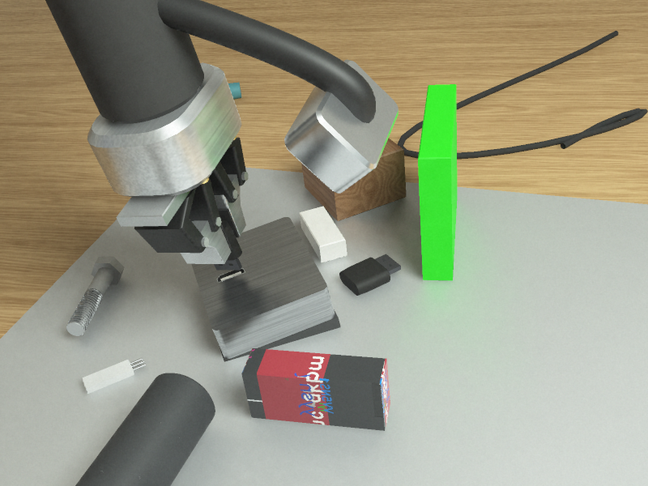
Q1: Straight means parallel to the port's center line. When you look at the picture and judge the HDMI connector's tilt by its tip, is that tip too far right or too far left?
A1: The tip is too far right.
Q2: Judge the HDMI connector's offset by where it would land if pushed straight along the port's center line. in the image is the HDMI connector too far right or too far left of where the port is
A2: too far right
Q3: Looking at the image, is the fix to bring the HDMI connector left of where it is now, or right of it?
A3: The fix is to bring it left.
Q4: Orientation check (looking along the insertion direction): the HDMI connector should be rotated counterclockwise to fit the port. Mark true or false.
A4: True
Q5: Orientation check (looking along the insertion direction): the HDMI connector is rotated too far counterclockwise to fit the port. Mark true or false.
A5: False
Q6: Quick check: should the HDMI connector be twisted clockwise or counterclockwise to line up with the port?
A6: counterclockwise
